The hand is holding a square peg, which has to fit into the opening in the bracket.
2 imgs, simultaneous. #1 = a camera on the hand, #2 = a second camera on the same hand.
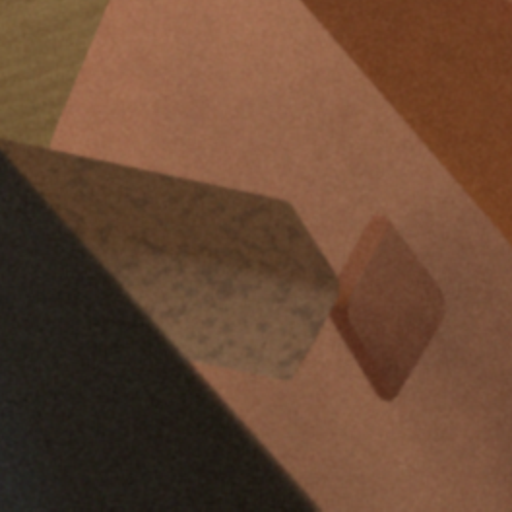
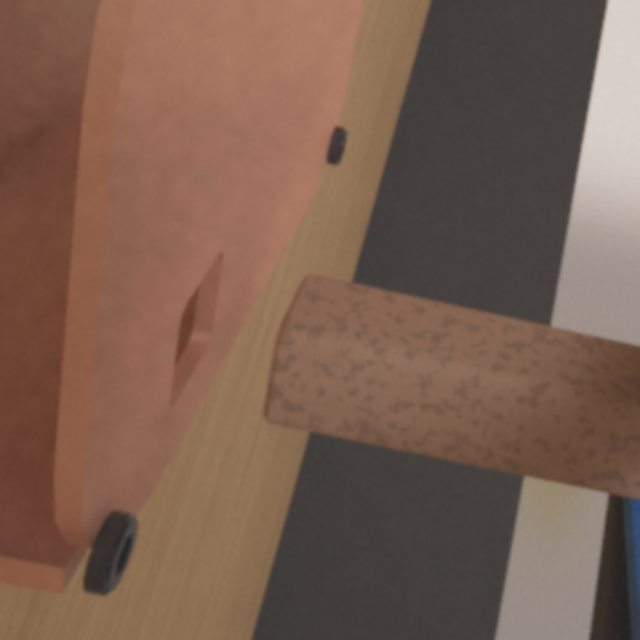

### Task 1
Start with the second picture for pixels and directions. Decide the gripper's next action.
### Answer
It's lined up and straight, so push it straight in.
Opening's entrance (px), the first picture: (382, 305)
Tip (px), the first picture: (291, 289)
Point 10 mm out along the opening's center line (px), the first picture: (280, 283)
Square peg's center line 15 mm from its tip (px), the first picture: (135, 256)
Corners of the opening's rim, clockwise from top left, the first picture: (378, 204), (452, 304), (387, 412), (322, 305)
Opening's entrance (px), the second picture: (197, 327)
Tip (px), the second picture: (283, 345)
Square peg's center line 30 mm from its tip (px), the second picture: (566, 405)
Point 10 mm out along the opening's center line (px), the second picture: (294, 348)
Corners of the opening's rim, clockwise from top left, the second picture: (225, 244), (211, 341), (167, 416), (181, 310)
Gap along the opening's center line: 8.9 mm
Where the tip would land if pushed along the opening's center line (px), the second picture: (197, 326)
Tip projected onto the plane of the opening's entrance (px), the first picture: (382, 308)
